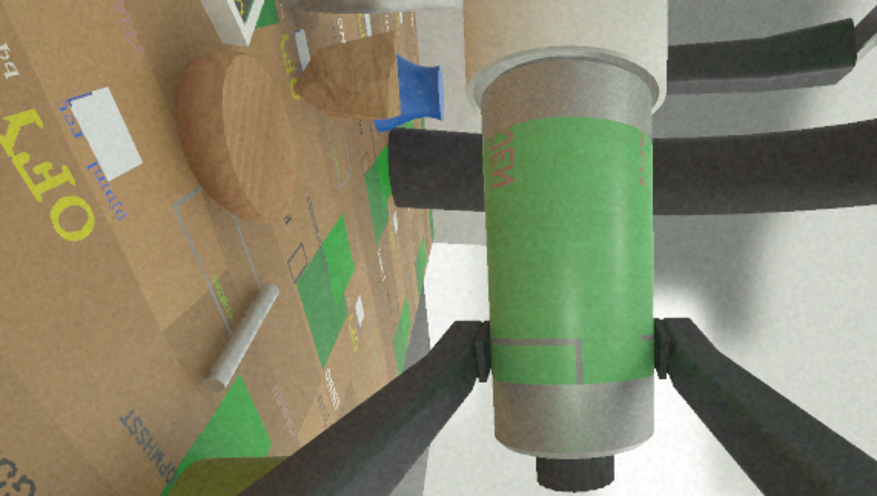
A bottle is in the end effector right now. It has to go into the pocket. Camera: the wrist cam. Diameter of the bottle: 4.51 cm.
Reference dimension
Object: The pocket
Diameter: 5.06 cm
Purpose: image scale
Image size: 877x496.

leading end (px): (566, 99)
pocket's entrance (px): (566, 101)
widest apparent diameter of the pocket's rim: 185 px
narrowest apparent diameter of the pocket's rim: 85 px
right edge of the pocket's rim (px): (657, 99)
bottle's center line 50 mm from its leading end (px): (570, 288)
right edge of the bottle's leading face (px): (642, 97)
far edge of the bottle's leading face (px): (566, 130)
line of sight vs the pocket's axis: 66.9 degrees
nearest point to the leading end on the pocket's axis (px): (566, 107)
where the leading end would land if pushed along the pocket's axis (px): (566, 93)

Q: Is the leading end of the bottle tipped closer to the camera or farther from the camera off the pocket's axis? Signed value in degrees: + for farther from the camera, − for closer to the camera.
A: 1.1

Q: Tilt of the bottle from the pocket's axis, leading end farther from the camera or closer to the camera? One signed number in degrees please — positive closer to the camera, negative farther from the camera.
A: -1.1

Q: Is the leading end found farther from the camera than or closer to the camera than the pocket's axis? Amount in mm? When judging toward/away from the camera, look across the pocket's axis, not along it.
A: closer, 5 mm
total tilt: 1.3 degrees
